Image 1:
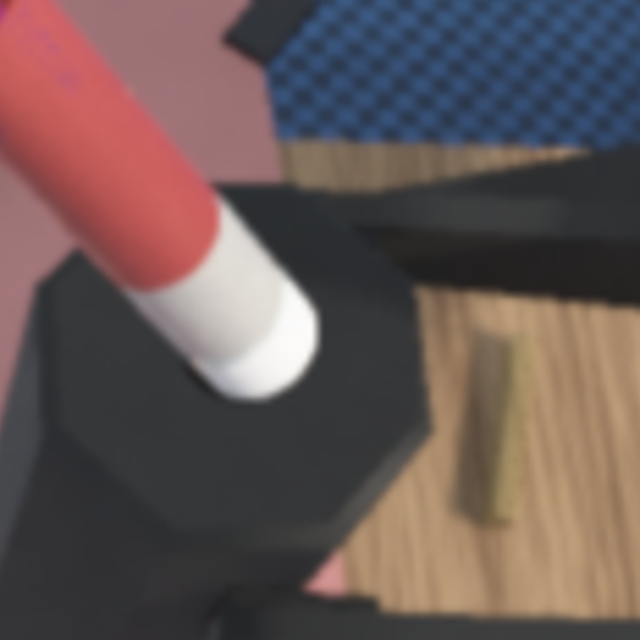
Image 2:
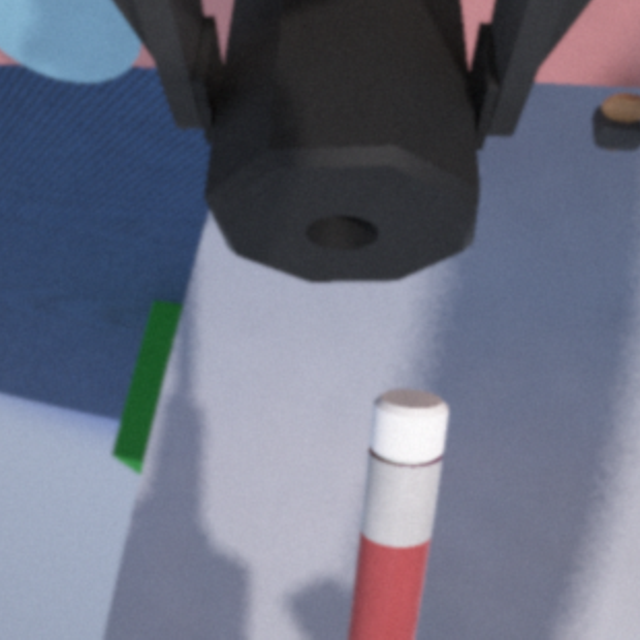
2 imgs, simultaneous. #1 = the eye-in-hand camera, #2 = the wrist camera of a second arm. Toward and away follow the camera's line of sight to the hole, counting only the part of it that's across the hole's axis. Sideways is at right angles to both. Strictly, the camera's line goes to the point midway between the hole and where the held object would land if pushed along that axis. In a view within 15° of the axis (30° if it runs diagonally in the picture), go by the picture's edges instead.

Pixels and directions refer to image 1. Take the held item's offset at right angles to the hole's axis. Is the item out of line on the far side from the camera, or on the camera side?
On the camera side, 11.1 mm.
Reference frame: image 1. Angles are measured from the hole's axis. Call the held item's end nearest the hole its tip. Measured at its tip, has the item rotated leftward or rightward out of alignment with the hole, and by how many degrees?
Rightward, 32°
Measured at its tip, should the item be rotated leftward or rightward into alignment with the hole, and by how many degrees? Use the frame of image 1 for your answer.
Leftward, 32°
